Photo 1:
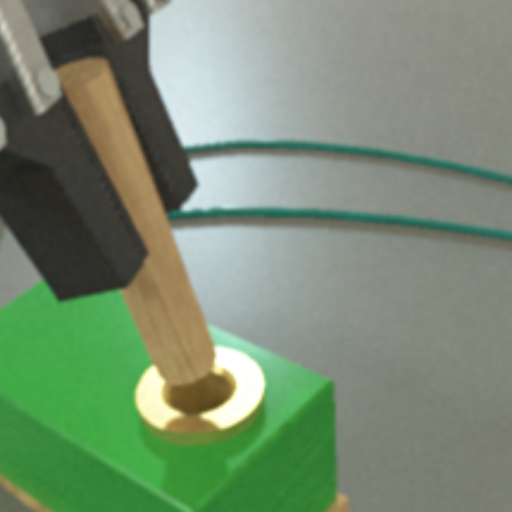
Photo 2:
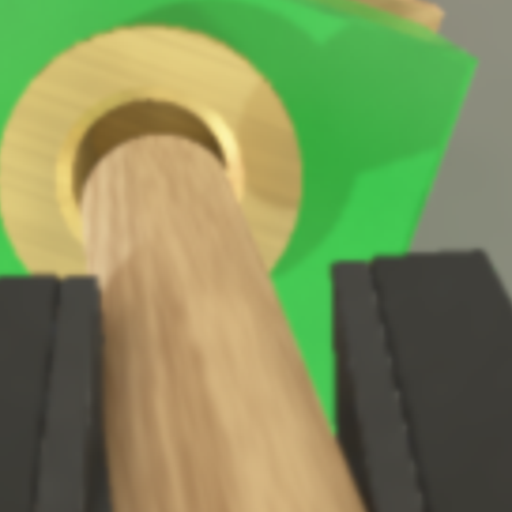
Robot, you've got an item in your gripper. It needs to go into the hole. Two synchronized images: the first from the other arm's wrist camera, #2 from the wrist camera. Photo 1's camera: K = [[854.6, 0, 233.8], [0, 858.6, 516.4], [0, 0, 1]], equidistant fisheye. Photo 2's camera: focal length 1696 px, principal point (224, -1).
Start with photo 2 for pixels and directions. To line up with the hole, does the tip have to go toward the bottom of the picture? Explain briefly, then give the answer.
Tip at (158, 210), hole at (149, 179)
Gap along the axis ≈ 7.4 mm
Pushed straight in, it lands at (160, 193)
Its miss has a component of 13.5 px toward the bottom of the picture
Scale that way ≈ 11.78 px/mm
Offset = 13.5 / 11.78 = 1.1 mm
So: No
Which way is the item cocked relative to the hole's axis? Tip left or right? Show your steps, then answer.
Tip at (158, 210)
30 mm back along its center line: (196, 360)
If it were straight, that would be at (148, 302)
The difference has a component of 47.5 px right
At about 16.06 px/mm, that's 47.5 / 16.06 = 3.0 mm
Its tail end leans asin(3.0 / 30) = 6° that way, so its tip points left
So: Left
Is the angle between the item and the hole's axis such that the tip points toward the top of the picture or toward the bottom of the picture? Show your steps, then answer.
Tip at (158, 210)
30 mm back along its center line: (196, 360)
If it were straight, that would be at (148, 302)
The difference has a component of 60.0 px toward the bottom of the picture
At about 15.81 px/mm, that's 60.0 / 15.81 = 3.8 mm
Its tail end leans asin(3.8 / 30) = 7° that way, so its tip points toward the top of the picture
So: Up
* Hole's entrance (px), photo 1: (199, 388)
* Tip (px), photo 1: (187, 361)
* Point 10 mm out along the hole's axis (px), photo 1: (192, 349)
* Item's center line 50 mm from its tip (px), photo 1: (96, 143)
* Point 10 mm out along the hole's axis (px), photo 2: (146, 201)
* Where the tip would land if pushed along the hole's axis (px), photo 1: (192, 390)
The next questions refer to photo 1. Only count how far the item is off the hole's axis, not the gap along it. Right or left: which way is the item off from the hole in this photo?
It's off to the left.
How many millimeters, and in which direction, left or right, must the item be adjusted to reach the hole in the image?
1.5 mm, right
